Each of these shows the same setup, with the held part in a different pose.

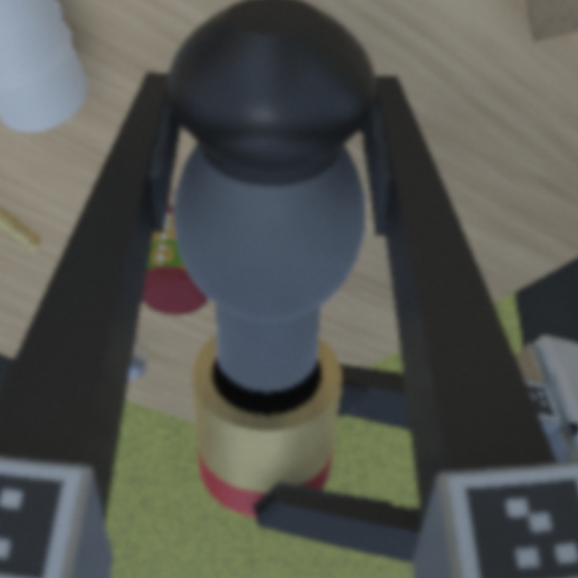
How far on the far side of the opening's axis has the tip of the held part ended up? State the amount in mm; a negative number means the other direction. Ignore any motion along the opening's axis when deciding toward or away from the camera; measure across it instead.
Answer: 0.0
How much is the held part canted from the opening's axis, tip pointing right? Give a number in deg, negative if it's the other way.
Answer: 0.0

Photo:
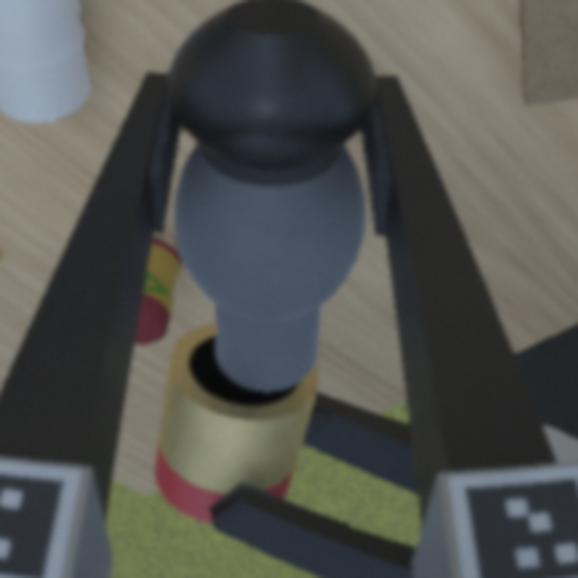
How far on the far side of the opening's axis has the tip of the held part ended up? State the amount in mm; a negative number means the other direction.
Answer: +1.0
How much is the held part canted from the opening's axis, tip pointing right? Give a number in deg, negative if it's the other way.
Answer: +7.4

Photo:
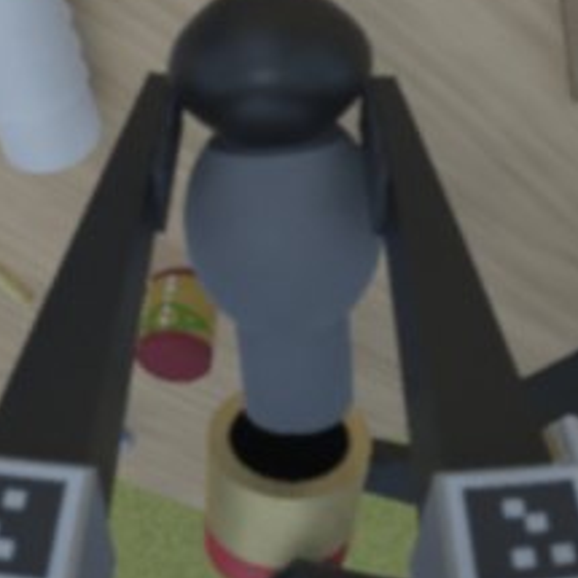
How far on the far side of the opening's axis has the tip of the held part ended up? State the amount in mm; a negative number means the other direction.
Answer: +2.3
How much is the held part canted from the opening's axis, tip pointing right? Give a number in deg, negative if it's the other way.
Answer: +9.5

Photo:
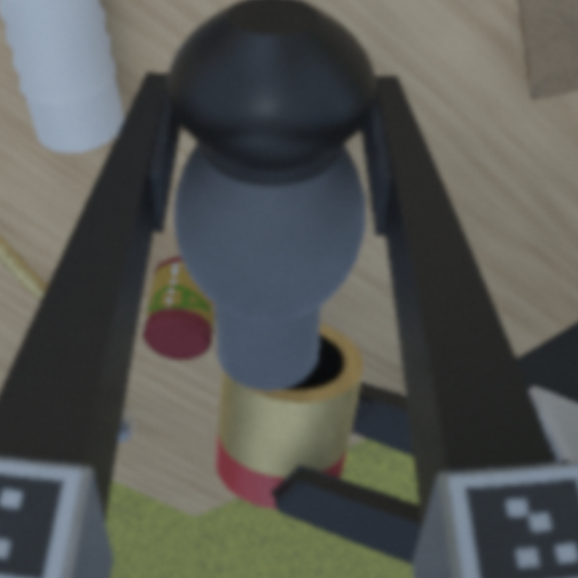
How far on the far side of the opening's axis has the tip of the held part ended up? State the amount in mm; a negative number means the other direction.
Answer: -14.0
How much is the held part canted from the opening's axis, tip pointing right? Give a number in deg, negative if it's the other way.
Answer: +3.2

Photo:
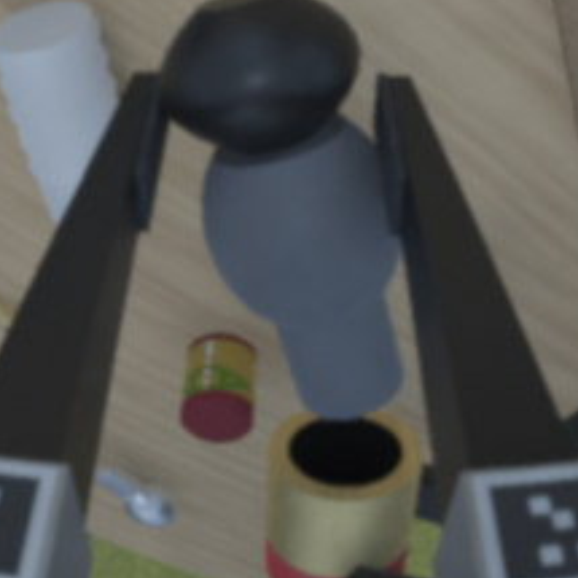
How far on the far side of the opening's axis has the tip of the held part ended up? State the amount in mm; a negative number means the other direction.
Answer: -1.9
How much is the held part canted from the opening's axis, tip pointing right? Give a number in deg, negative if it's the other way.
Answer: +16.4

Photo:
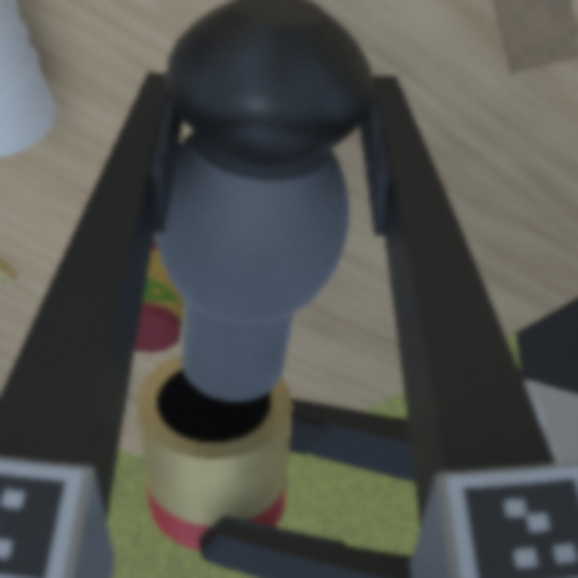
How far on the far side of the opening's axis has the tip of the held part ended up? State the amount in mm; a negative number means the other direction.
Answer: +4.3
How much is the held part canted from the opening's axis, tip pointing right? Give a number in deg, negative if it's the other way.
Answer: -5.7

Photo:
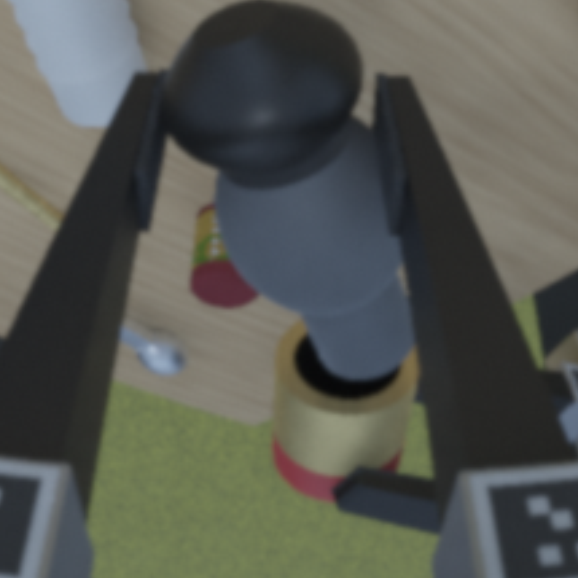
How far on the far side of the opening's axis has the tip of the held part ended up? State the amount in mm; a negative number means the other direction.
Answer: -3.7
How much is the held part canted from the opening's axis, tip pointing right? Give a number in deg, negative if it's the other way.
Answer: +19.7

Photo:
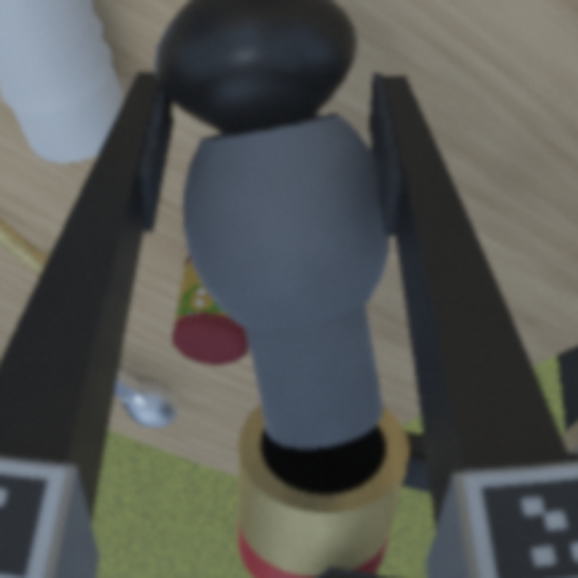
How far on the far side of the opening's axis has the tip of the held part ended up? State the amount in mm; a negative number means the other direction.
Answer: -3.3
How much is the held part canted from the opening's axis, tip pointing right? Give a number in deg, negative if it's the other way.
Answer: +15.1
